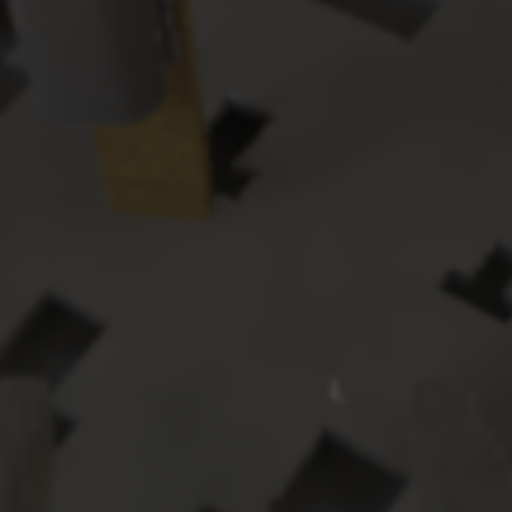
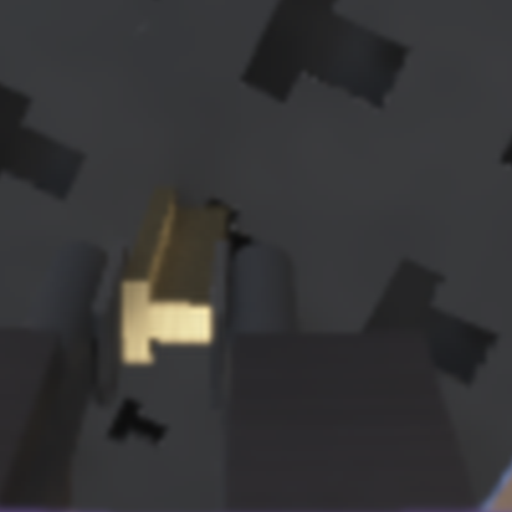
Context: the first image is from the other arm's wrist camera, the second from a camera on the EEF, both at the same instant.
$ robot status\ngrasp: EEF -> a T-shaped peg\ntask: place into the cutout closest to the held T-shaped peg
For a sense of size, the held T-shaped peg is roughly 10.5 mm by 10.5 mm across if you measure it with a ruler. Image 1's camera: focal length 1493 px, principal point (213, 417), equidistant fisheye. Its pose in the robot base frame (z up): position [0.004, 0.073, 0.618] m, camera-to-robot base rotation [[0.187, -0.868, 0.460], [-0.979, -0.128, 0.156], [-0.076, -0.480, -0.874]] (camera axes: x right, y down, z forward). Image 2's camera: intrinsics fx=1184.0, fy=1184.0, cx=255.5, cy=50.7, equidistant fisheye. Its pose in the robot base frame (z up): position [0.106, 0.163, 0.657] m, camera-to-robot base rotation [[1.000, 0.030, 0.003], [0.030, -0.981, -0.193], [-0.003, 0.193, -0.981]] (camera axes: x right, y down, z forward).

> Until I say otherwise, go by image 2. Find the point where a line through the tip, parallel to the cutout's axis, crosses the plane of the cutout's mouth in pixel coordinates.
(191, 220)

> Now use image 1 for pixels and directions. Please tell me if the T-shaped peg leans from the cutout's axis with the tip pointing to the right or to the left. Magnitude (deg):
0.1° left

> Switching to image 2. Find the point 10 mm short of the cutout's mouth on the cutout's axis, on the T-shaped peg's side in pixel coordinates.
(229, 276)

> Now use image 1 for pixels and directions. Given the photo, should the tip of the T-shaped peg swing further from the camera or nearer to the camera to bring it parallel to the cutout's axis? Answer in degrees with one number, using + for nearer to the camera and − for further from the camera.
1.7

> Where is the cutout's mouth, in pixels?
(220, 140)

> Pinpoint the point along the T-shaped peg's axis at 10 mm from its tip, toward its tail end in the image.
(159, 118)

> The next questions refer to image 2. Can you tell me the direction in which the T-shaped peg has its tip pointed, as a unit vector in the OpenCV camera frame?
[0.03, -0.20, 0.98]

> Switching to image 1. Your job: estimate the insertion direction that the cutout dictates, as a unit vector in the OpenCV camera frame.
[0.08, 0.48, 0.87]

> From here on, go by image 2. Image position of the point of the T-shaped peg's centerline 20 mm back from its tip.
(179, 273)

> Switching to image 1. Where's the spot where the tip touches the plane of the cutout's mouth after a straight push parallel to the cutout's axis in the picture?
(169, 178)

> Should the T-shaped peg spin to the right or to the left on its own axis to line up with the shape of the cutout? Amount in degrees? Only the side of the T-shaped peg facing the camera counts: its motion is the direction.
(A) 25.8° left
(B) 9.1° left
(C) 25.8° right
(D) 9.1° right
A

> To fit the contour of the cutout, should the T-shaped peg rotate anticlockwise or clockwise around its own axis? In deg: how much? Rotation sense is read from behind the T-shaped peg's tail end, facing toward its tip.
25.8° clockwise

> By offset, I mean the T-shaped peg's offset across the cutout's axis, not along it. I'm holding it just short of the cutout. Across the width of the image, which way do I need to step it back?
To the right.

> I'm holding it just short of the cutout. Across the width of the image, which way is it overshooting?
To the left.

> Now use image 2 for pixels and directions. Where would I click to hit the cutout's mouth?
(231, 250)

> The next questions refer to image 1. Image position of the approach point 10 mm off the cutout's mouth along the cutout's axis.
(213, 79)

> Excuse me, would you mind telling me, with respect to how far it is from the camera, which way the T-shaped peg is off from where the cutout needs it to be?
Too near the camera

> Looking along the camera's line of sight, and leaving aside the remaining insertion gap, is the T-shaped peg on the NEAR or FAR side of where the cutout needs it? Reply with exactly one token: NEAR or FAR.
NEAR

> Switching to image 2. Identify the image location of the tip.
(191, 221)

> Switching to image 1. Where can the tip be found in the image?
(168, 176)

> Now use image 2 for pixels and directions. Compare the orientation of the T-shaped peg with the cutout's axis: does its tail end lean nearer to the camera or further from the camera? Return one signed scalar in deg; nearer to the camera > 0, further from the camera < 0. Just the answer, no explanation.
-0.7

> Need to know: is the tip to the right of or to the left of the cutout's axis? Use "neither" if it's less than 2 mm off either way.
left

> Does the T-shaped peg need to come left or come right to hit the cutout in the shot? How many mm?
Right, 6.2 mm
